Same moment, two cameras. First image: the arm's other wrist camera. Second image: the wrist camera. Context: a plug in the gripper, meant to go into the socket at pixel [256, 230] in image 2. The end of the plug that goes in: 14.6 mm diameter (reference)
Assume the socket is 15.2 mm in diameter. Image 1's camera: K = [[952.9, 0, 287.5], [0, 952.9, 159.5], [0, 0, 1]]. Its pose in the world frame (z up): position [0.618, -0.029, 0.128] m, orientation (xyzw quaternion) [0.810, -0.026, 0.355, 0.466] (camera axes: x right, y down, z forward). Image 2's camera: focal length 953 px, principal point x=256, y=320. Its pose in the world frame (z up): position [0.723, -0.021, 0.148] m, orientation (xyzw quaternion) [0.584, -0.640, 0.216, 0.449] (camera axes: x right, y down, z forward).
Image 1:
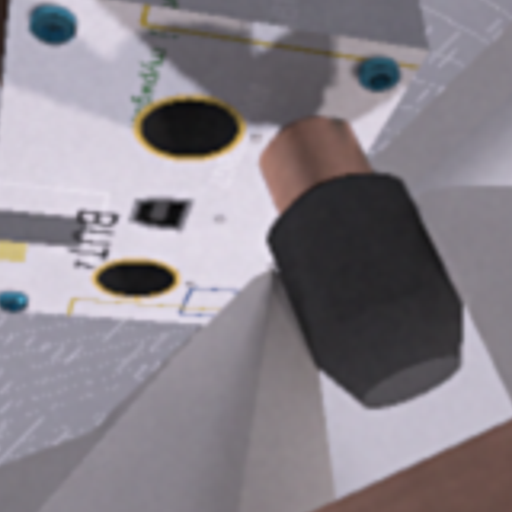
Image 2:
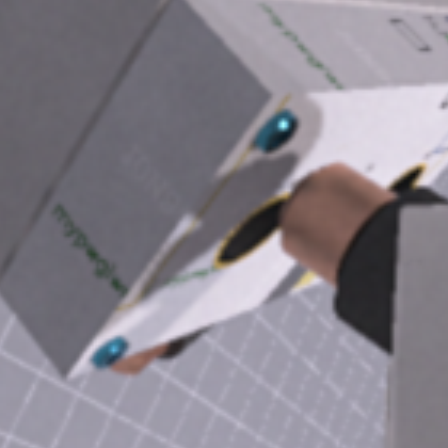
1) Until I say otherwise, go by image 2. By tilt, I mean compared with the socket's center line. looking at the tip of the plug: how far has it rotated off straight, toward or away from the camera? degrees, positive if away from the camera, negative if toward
+11°
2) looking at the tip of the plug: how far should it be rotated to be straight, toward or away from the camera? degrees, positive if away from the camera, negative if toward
-11°
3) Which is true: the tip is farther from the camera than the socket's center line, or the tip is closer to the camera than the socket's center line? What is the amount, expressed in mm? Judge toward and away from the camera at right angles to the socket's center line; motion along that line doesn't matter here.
closer, 15.0 mm
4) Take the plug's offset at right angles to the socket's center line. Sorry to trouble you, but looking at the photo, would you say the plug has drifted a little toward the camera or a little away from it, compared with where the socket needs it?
toward
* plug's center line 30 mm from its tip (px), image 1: x=383, y=320
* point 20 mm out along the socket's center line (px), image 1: x=190, y=245
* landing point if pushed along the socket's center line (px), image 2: x=276, y=170
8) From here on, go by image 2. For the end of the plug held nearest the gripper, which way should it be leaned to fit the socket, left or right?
left
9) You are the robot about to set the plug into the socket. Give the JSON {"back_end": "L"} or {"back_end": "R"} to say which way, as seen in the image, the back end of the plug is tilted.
{"back_end": "R"}
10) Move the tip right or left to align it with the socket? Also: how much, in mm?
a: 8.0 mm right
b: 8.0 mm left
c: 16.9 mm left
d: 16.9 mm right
b
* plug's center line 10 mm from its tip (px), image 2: x=360, y=239
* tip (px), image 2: x=304, y=201
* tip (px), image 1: x=301, y=138
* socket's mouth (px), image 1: x=189, y=129
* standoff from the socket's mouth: 6.0 mm
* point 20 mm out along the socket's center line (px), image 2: x=340, y=327
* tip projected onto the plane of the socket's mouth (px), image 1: x=298, y=105
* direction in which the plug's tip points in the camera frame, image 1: [-0.34, -0.79, 0.51]
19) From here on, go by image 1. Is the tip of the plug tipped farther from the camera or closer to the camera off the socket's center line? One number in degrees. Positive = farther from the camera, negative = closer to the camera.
-2
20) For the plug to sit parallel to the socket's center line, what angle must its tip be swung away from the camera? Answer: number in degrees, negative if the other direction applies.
+2
